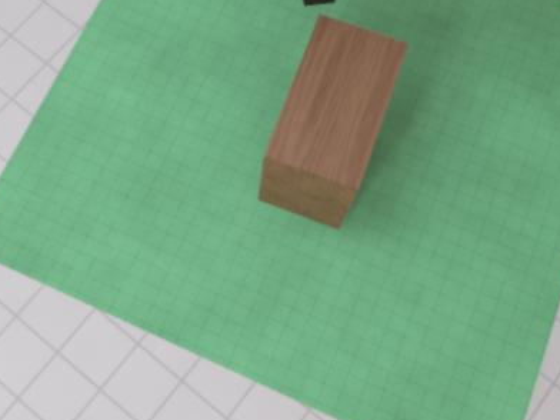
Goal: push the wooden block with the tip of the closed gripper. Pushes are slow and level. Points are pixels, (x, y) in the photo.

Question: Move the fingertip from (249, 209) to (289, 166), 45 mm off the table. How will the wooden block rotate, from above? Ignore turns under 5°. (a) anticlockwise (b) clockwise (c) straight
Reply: c
